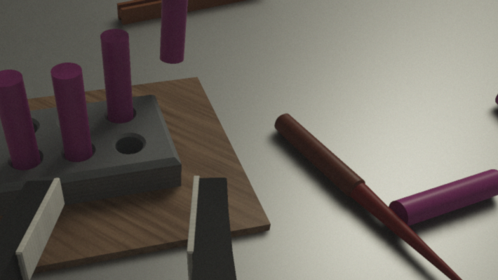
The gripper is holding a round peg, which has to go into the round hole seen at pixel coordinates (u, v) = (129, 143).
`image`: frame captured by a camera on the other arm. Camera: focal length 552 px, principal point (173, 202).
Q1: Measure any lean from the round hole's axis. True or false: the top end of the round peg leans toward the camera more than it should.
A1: False
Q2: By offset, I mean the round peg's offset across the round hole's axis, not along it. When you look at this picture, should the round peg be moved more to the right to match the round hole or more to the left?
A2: left
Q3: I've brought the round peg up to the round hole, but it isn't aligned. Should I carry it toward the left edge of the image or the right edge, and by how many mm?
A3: The left edge, 15.9 mm
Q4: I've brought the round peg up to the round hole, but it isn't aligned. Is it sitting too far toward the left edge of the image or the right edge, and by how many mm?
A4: The right edge, 15.9 mm
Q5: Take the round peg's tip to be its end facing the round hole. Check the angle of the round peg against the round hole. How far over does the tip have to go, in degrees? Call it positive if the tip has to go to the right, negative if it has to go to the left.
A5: +3°
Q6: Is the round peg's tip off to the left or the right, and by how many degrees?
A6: The left, 3°
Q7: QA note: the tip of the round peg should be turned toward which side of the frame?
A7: Right
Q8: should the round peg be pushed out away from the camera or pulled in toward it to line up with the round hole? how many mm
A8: pulled in toward the camera, 38.4 mm
